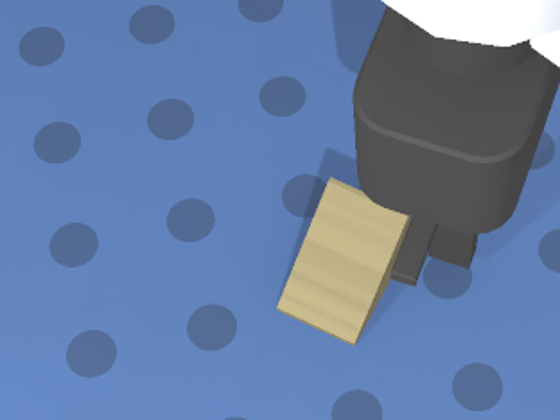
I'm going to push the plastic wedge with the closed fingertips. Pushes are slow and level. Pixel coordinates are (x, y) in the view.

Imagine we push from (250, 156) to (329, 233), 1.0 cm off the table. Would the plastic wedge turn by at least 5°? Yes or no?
No
